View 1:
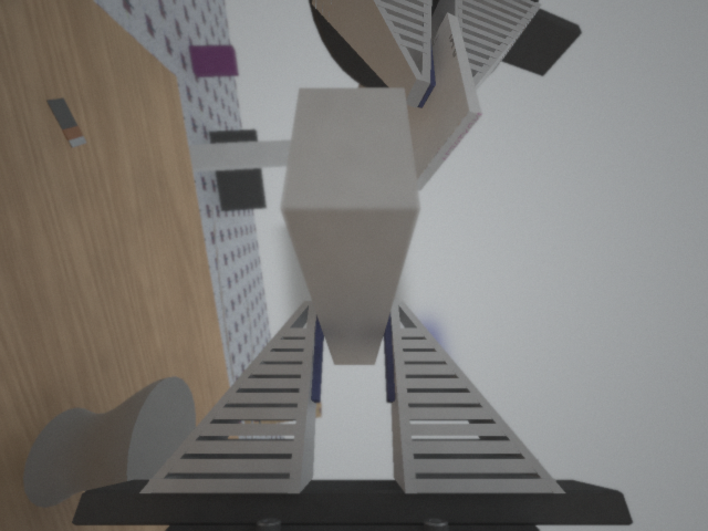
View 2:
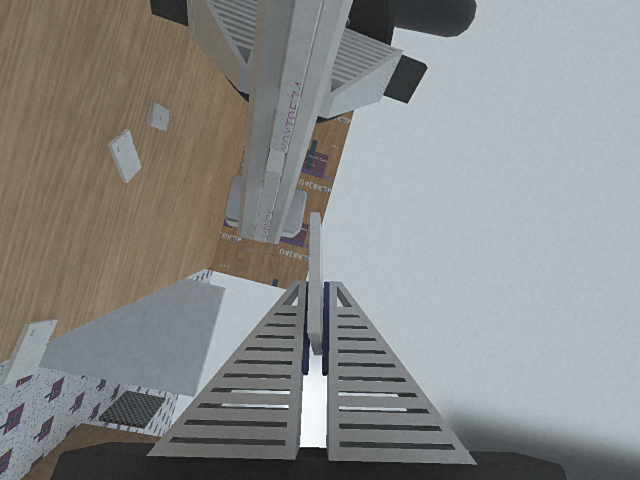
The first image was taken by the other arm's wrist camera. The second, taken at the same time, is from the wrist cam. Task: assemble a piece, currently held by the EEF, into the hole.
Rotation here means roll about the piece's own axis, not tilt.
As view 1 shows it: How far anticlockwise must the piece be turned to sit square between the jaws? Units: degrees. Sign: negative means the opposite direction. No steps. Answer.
4
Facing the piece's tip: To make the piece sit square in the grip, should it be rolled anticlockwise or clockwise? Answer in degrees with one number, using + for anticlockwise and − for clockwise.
4
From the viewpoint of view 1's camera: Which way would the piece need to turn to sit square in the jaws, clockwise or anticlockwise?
anticlockwise
